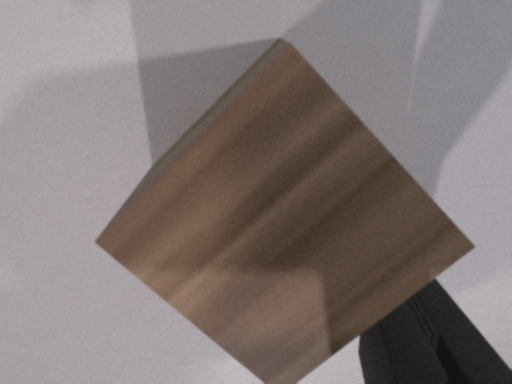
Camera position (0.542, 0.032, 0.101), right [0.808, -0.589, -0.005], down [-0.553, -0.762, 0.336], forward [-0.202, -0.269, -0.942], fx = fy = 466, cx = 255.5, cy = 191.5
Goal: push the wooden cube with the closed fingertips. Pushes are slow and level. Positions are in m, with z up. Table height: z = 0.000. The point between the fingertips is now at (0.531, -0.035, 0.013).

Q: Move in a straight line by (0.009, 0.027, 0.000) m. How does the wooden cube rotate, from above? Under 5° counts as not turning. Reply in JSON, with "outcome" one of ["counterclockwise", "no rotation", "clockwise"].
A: {"outcome": "counterclockwise"}

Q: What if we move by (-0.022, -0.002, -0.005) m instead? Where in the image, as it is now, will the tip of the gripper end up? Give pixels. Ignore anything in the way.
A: (312, 355)
